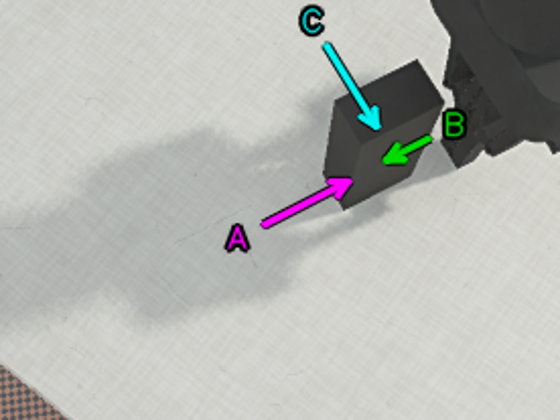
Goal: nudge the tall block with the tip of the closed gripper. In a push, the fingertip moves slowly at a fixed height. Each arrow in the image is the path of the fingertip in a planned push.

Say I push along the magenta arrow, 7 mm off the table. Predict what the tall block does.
It slides along with almost no turn.
